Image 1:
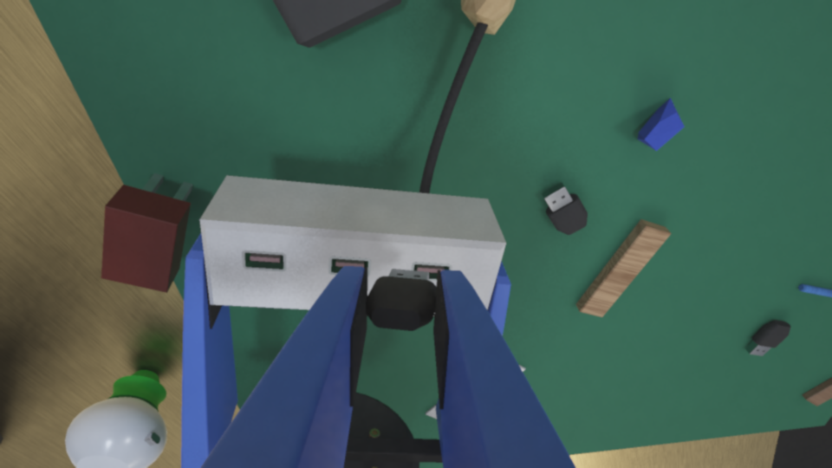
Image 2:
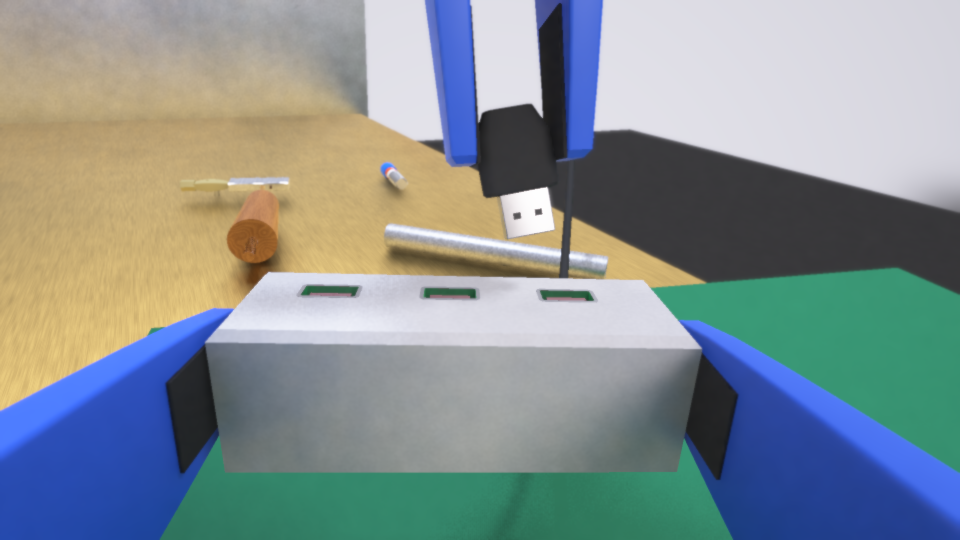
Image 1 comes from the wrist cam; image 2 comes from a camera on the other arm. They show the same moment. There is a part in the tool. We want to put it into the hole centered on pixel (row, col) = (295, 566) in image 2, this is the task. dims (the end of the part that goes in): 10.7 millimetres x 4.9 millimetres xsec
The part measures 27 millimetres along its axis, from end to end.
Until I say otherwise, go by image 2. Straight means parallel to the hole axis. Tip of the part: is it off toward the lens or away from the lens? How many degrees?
Toward the lens, 14°
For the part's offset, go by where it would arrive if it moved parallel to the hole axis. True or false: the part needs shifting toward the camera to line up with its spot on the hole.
True
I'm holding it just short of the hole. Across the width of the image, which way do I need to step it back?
To the right.
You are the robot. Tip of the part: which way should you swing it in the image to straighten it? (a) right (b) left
b
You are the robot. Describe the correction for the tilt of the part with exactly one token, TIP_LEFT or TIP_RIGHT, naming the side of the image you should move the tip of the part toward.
TIP_LEFT
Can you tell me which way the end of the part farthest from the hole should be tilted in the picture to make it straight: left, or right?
Right
